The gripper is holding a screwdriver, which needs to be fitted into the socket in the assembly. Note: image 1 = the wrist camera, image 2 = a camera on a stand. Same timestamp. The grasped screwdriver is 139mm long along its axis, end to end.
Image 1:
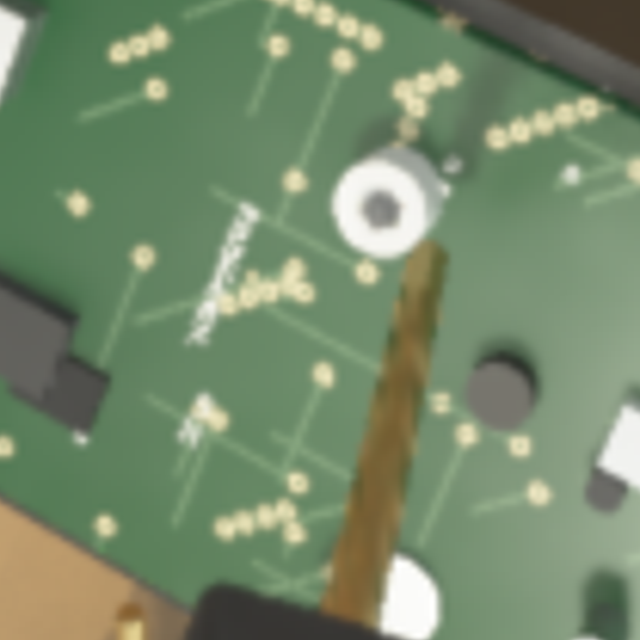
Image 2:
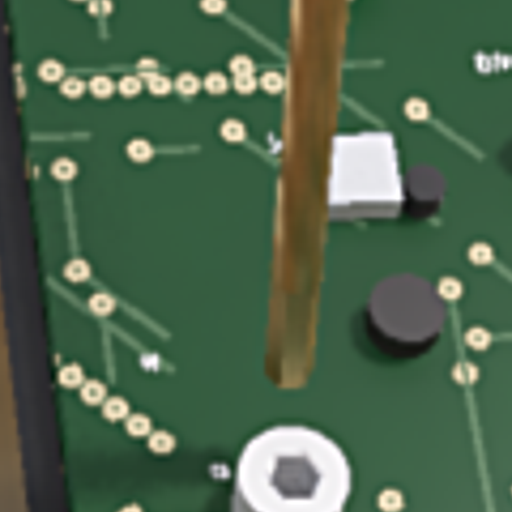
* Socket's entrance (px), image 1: (379, 209)
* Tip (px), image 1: (428, 257)
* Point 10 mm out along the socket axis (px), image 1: (341, 247)
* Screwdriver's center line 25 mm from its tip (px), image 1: (398, 395)
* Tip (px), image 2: (288, 373)
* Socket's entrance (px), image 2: (294, 476)
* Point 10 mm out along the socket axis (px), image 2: (312, 407)
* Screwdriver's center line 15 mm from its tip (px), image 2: (301, 223)
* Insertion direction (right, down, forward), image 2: [-0.20, 0.39, 0.90]
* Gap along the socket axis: 4.4 mm
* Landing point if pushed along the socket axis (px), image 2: (280, 404)
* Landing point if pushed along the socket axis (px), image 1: (443, 240)
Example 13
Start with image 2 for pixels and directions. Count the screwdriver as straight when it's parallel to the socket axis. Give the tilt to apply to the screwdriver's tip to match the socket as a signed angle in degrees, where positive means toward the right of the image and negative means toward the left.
-6°
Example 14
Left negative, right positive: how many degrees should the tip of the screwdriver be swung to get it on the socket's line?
-6°
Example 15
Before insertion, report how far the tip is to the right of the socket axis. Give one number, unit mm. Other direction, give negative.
-2.2
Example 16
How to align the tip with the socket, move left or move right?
Right
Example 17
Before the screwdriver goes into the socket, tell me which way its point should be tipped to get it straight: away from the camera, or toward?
Away
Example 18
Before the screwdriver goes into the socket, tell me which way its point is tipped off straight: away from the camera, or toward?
Toward
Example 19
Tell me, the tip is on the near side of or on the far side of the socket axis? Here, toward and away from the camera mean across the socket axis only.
Far side
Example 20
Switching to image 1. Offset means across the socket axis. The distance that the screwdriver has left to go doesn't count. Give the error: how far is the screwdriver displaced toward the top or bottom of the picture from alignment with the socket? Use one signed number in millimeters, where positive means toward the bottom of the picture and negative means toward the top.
+2.0 mm
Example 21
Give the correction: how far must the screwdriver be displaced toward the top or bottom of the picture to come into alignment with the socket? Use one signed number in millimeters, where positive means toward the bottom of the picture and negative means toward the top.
-2.0 mm
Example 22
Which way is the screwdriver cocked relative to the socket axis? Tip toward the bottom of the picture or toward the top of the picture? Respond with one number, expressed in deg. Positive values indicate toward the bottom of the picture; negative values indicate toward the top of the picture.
-3
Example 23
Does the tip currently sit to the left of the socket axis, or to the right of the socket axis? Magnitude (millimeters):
5.5 mm right
